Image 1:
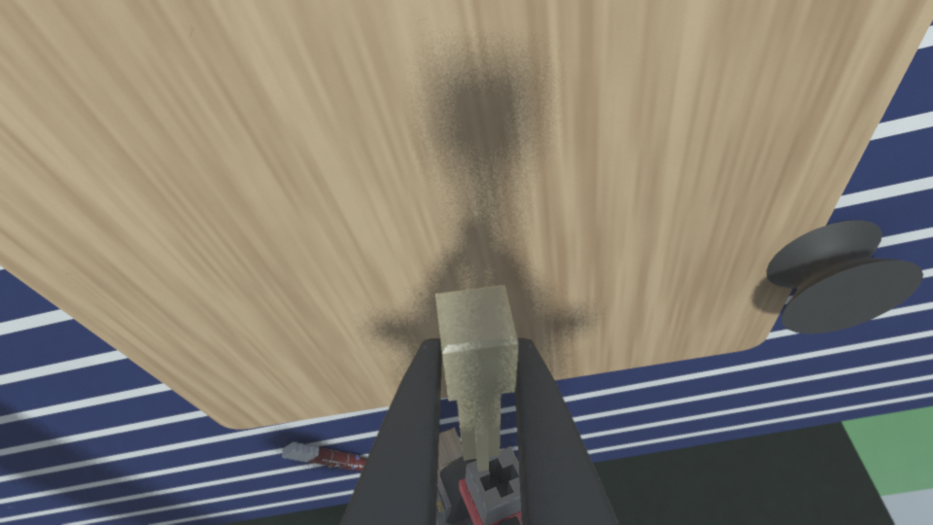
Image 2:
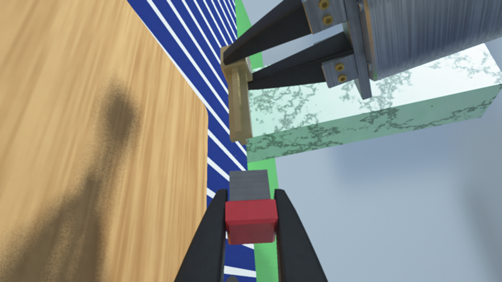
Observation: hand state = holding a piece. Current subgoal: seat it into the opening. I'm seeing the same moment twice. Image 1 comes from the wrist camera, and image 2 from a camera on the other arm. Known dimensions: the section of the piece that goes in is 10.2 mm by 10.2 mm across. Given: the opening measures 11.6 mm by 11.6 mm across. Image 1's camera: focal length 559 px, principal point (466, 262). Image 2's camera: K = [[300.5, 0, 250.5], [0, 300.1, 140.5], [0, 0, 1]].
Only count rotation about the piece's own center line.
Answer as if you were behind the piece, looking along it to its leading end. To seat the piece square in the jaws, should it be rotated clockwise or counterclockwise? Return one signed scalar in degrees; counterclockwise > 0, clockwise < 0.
-8
